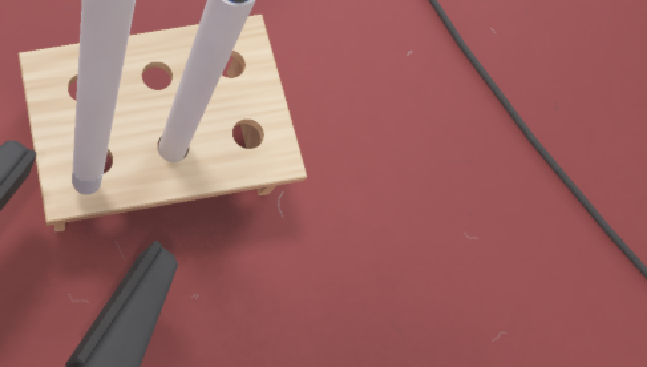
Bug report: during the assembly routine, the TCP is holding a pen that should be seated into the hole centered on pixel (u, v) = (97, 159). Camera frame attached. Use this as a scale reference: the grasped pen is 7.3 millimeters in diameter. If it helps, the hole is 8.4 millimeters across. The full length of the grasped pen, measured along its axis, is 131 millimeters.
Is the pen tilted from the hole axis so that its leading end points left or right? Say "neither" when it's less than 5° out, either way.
neither
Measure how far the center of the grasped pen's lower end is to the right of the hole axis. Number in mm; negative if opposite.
-2.3
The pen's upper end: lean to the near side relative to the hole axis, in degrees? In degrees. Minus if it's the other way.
-1
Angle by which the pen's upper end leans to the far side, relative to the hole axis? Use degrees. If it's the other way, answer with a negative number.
1
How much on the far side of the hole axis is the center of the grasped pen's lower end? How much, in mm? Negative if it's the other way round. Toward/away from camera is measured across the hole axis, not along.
-7.9
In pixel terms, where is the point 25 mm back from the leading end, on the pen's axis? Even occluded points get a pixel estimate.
(90, 149)
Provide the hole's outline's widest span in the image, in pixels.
32
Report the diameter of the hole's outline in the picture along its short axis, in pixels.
31
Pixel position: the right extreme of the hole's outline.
(113, 160)
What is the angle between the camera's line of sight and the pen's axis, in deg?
16
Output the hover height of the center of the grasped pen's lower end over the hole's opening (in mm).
7.2
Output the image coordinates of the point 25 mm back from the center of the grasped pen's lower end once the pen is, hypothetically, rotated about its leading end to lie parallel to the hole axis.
(87, 151)
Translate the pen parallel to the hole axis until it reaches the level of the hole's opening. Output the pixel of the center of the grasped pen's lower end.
(86, 188)
